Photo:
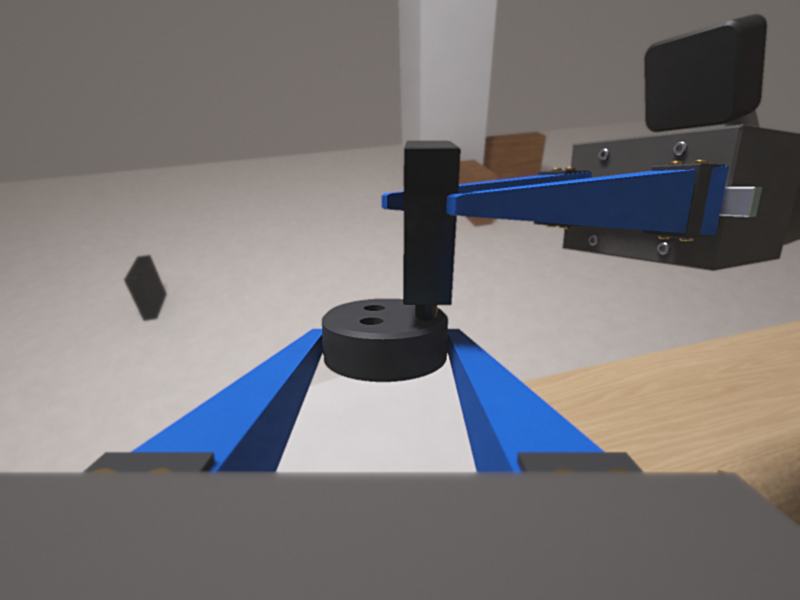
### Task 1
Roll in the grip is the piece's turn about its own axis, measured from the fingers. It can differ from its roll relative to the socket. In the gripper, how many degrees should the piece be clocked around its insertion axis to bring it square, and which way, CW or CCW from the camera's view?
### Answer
31° CCW
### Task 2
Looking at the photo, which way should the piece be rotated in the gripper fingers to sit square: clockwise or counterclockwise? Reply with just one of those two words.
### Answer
counterclockwise
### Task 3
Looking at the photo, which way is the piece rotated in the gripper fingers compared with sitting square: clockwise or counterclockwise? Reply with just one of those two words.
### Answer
clockwise
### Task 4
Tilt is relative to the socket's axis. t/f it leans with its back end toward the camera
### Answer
true
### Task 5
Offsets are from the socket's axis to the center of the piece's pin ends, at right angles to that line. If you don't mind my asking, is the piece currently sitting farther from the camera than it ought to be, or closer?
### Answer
farther
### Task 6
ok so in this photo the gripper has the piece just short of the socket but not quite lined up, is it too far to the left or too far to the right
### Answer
too far to the right
